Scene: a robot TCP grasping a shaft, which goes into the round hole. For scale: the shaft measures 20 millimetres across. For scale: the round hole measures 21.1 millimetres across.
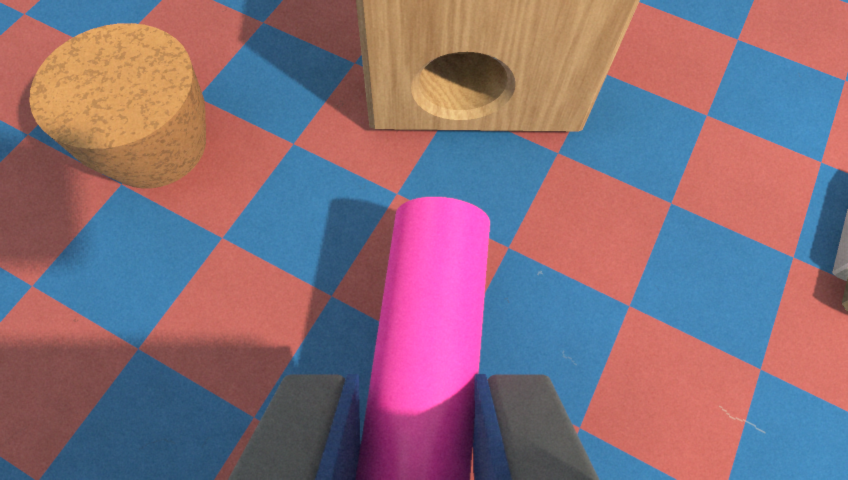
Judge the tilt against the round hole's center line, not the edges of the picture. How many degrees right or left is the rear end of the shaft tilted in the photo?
6.6° left.
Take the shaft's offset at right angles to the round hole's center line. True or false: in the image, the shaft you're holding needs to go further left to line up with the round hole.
False
